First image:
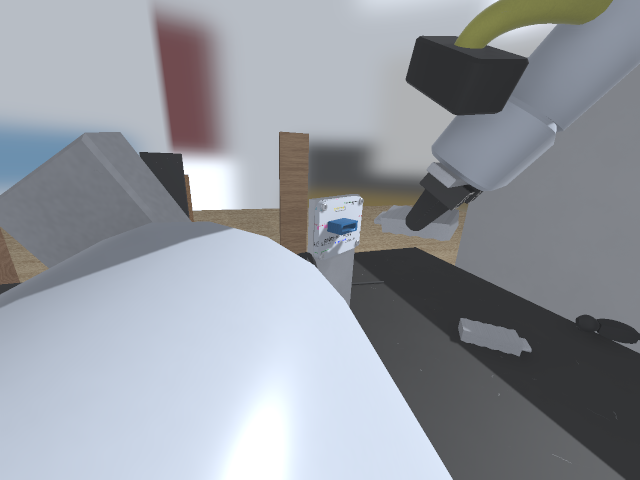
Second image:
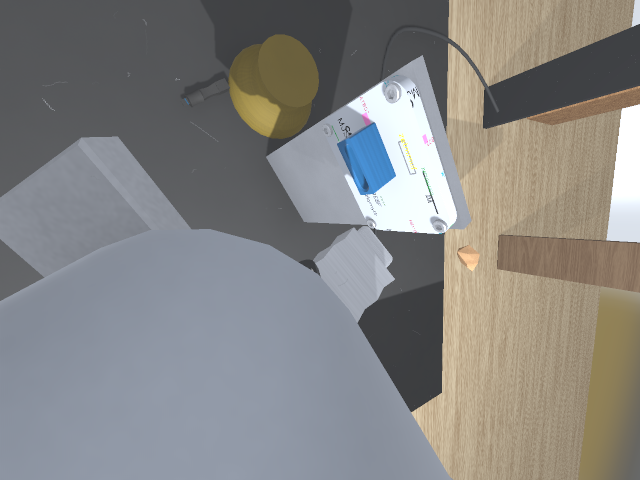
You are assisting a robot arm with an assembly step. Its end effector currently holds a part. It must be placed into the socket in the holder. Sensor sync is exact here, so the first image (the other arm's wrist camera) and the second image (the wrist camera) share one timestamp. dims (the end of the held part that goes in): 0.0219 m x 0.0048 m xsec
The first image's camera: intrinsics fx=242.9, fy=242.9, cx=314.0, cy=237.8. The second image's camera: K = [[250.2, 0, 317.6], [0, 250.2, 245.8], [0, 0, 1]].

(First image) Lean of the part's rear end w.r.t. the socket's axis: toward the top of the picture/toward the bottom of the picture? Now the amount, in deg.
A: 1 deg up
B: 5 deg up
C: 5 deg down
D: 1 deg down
B
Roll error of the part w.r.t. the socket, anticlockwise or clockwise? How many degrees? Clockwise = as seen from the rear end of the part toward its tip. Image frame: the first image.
19 deg anticlockwise
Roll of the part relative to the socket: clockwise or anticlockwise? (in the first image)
anticlockwise
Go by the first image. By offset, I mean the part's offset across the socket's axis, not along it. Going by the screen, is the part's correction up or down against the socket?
The correction is down on the screen.
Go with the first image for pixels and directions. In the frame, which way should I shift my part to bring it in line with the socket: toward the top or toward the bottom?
bottom
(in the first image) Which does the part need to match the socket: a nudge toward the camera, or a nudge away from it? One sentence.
It needs a nudge toward the camera.
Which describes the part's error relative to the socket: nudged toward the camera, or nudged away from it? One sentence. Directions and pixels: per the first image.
It's nudged away from the camera.
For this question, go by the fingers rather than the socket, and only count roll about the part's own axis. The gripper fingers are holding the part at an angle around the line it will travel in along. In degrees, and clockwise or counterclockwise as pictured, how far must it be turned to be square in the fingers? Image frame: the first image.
19 degrees, clockwise
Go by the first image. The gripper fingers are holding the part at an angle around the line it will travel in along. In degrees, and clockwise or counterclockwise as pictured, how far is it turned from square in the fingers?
19 degrees, counterclockwise
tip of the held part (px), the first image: (378, 217)
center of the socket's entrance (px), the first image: (349, 227)
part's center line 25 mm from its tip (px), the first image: (402, 219)
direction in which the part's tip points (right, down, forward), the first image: [-0.74, -0.15, 0.66]
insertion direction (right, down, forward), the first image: [-0.73, -0.23, 0.64]
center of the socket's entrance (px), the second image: (355, 168)
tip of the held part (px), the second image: (377, 243)
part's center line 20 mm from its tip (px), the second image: (351, 270)
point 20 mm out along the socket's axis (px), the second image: (324, 190)
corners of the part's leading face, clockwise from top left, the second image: (362, 227), (367, 224), (394, 259), (388, 260)
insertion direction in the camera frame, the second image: [0.73, -0.59, 0.35]
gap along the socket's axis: 12 mm
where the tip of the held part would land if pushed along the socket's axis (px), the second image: (393, 228)
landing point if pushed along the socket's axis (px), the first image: (368, 215)
